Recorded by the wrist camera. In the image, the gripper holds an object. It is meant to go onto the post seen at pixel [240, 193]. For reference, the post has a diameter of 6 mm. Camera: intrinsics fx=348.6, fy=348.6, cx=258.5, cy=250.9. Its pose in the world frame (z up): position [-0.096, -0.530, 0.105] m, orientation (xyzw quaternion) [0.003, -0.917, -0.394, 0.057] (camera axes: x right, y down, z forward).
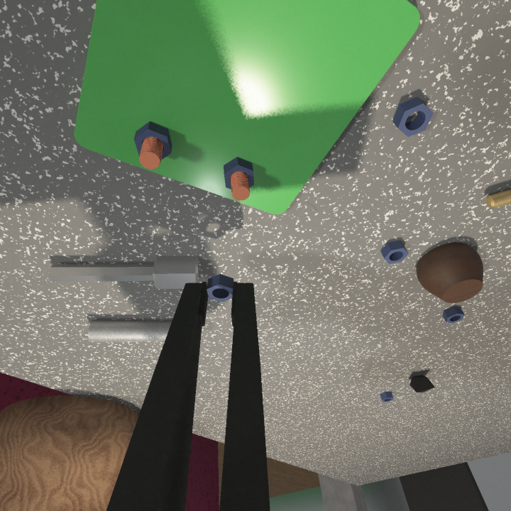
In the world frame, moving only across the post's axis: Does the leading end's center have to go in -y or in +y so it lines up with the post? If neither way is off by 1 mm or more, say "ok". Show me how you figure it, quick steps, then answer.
Move right ≈ 8.6 mm, along [-1.00, -0.04, 0.00]
Move away from the camera ≈ -37.5 mm, along [-0.04, 1.00, 0.00]
y: 8.6 × -0.04 + -37.5 × 1.0 = -37.8 mm
Final answer: -y
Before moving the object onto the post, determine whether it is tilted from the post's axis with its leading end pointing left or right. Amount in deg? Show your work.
Leading end at [221, 282]
10 mm back along its center line: [219, 304]
If it were straight, that would be at [222, 304]
The difference has a component of 2.8 px left
At about 2.78 px/mm, that's 2.8 / 2.78 = 1.0 mm
Its back end leans asin(1.0 / 10) = 6° that way, so its leading end points right
Final answer: right, 6°
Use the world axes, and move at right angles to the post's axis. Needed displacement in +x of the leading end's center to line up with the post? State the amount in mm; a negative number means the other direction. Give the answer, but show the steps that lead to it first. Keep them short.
Move right ≈ 8.6 mm, along [-1.00, -0.04, 0.00]
Move away from the camera ≈ -37.5 mm, along [-0.04, 1.00, 0.00]
x: 8.6 × -1.0 + -37.5 × -0.04 = -7.1 mm
Final answer: -7.1
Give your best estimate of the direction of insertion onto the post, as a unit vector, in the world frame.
[0.00, 0.00, -1.00]
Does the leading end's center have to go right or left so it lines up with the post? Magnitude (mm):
right, 8.6 mm
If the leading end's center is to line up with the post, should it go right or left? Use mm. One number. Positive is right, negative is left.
8.6
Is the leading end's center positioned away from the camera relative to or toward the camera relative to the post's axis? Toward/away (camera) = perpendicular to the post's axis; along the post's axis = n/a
away
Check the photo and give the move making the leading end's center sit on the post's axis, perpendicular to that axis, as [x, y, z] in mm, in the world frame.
[-7.2, -37.8, 0.0]
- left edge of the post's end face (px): [231, 194]
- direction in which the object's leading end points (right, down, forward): [0.00, -0.73, 0.68]
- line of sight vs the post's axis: 37°
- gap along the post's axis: 5.2 mm
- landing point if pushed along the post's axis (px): [221, 272]
